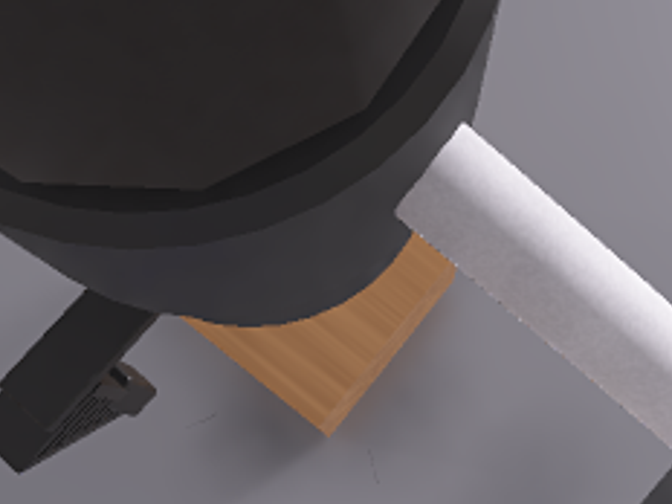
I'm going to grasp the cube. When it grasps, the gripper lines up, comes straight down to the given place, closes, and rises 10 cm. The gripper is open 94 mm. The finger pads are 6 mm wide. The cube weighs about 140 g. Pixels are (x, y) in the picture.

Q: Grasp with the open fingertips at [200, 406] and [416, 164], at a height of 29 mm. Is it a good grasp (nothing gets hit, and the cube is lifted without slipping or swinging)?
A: Yes
